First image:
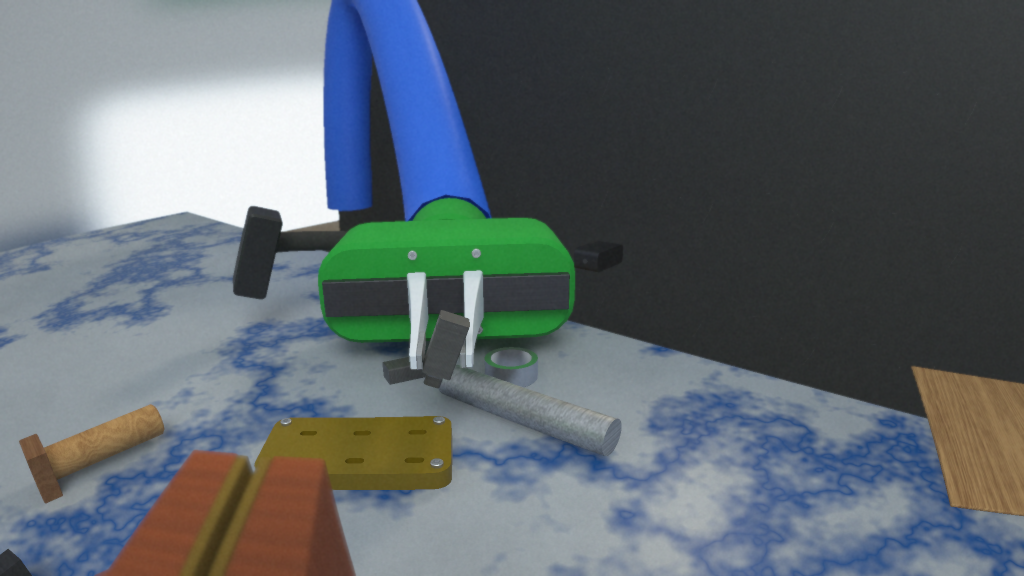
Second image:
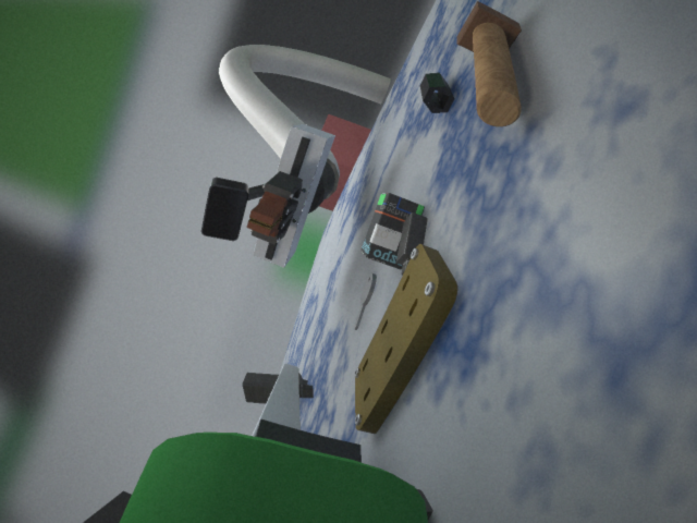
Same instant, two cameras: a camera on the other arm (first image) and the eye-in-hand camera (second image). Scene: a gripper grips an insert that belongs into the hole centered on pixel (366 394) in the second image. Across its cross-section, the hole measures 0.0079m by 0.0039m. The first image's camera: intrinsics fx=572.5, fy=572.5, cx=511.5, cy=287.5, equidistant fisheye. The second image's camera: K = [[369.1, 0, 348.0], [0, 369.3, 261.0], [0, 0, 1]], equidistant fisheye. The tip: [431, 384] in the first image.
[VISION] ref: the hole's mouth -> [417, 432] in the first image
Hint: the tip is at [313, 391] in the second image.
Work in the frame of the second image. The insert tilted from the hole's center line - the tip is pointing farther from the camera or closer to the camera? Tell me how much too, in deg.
closer, 16 deg

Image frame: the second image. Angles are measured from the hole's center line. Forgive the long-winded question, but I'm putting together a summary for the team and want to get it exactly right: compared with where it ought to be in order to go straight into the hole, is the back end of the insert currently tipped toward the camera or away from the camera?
Away

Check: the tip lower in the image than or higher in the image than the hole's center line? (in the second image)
lower

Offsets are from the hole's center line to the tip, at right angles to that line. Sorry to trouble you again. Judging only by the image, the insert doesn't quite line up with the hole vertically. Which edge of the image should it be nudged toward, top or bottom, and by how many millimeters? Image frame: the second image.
Top, 5 mm

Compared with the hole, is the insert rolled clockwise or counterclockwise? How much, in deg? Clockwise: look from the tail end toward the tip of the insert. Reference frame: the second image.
0 deg
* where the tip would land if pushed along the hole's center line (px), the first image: [435, 432]
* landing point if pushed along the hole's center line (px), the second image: [360, 404]
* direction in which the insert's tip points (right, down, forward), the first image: [-0.35, 0.89, 0.29]

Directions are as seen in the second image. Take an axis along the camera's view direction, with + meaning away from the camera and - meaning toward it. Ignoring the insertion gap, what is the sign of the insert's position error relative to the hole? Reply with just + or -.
+

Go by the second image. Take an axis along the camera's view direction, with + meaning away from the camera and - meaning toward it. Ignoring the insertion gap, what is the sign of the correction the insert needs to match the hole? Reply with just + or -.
-
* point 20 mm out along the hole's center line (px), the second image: [324, 383]
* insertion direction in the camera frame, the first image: [0.01, 0.95, 0.30]
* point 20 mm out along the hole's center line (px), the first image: [413, 391]
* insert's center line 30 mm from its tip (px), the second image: [249, 387]

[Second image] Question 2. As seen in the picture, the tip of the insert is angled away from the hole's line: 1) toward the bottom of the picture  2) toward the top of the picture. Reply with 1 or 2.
2

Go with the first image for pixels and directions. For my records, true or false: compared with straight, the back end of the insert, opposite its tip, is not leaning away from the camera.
True

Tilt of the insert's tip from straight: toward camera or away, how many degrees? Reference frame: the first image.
Away, 4°

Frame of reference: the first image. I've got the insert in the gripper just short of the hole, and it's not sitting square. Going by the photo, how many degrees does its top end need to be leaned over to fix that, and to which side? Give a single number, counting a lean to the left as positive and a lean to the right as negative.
20°

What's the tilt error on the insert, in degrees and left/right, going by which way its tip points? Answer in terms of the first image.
20° left
